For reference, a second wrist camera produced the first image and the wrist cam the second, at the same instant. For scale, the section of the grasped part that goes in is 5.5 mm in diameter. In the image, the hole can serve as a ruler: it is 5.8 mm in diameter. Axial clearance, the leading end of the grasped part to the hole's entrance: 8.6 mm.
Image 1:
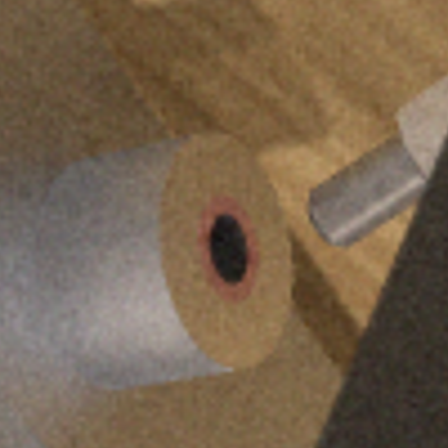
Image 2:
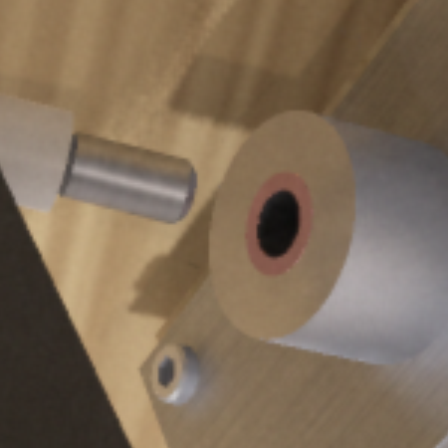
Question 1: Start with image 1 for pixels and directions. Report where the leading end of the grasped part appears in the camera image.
[322, 223]
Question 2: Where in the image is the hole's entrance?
[228, 249]
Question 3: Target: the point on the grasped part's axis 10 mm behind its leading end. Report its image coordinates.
[421, 158]
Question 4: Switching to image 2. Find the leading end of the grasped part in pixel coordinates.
[189, 194]
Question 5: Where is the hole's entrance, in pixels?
[278, 223]
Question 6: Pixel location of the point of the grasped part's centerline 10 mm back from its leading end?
[70, 164]
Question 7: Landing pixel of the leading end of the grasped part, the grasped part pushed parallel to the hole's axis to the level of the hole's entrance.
[275, 215]
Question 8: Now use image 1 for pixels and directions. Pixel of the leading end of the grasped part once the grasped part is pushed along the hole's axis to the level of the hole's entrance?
[232, 241]
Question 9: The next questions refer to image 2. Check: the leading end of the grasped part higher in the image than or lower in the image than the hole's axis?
higher
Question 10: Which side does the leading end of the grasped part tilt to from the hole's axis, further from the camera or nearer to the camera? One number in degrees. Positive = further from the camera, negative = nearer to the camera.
-21
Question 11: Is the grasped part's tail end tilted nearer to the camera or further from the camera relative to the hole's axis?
further
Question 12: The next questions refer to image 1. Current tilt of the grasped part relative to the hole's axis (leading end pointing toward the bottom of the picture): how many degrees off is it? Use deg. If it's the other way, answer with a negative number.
21
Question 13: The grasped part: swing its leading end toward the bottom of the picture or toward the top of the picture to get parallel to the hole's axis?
up
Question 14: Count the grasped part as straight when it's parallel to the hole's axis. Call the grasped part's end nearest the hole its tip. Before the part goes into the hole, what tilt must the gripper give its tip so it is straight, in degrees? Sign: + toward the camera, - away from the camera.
-5°
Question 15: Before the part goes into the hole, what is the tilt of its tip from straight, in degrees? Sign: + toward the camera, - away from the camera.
+5°
